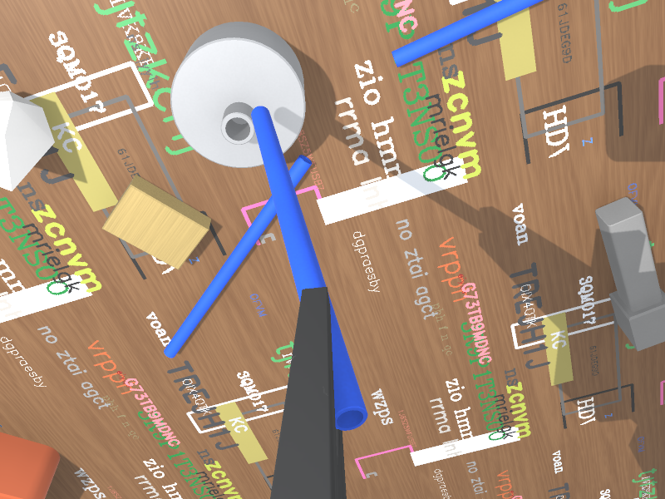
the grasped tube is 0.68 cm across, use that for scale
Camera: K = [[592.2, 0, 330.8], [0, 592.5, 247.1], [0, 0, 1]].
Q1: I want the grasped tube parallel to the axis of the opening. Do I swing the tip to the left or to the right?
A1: right
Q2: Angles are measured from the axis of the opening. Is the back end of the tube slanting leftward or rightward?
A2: It slants rightward.
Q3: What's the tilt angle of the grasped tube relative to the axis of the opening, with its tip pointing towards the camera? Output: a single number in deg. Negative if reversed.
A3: 2
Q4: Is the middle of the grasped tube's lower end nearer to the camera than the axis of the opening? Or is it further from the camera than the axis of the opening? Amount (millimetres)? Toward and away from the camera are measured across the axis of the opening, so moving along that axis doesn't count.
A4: 8.1 mm nearer
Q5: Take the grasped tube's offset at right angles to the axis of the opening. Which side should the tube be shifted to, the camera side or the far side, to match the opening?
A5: The far side, 8.1 mm.
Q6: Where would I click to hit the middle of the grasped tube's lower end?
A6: (260, 114)
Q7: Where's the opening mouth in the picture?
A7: (237, 129)
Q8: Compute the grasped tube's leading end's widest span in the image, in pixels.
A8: 19
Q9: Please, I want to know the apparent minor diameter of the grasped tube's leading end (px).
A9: 17
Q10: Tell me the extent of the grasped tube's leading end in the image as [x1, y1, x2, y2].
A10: [251, 105, 269, 123]
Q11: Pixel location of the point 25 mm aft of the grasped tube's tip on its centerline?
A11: (269, 145)
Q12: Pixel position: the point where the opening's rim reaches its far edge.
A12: (236, 140)
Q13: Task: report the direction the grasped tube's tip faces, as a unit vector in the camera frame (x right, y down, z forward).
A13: [-0.21, -0.58, 0.78]
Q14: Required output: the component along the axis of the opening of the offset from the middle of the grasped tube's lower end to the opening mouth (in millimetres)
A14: 2.7
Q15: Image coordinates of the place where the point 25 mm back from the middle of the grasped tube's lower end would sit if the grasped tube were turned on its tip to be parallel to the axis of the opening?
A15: (257, 141)
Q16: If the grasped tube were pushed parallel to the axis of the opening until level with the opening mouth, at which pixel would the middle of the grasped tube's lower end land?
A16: (260, 112)
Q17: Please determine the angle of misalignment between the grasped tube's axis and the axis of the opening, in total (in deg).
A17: 10
